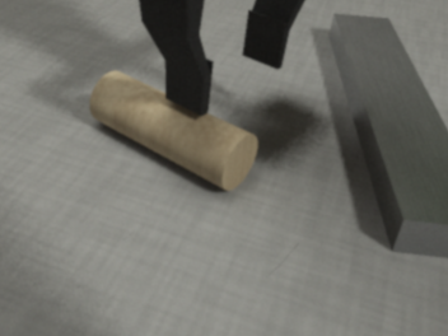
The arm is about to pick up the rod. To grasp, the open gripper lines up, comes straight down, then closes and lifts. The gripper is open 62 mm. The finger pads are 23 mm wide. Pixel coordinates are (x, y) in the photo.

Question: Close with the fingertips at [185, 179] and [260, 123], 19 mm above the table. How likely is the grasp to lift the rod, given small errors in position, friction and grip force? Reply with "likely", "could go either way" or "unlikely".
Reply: could go either way
